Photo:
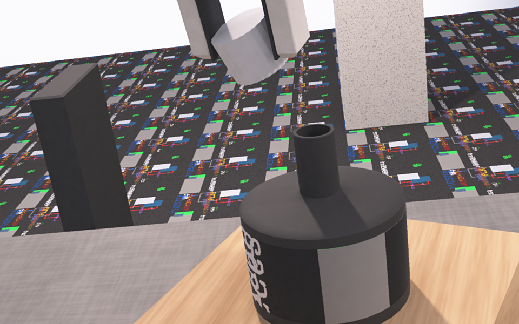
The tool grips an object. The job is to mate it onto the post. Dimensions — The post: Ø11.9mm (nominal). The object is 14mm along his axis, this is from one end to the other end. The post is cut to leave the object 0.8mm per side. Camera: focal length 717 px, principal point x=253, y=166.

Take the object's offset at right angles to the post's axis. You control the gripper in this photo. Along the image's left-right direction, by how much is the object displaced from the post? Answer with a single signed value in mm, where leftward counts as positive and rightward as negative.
+12.1 mm
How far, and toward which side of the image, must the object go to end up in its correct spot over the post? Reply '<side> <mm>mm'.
right 12.1mm
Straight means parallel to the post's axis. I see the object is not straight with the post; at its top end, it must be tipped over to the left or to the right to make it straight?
It must be tipped to the right.
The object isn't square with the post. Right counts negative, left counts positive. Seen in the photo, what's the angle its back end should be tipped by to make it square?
-22°
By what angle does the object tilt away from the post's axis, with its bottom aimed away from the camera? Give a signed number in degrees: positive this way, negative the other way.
10
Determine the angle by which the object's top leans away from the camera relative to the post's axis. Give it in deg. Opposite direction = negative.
-10
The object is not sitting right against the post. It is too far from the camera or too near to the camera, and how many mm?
Too far from the camera, by 8.5 mm.
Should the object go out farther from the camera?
No
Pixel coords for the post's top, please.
x=313, y=130
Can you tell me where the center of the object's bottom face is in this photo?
x=262, y=66
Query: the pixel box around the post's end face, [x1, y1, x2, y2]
[292, 123, 334, 138]
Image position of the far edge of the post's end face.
x=312, y=123
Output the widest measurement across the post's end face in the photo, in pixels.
42
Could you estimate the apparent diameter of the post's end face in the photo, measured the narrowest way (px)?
14
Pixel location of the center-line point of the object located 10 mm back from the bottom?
x=245, y=37
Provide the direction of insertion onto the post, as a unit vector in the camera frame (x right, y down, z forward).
[0.13, 0.91, 0.38]
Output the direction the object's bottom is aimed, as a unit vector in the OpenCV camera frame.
[0.49, 0.73, 0.48]
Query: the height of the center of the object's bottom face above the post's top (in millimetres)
18.1
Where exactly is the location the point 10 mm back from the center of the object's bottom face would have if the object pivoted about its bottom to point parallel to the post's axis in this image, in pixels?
x=258, y=31
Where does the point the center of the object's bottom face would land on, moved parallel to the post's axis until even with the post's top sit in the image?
x=270, y=125
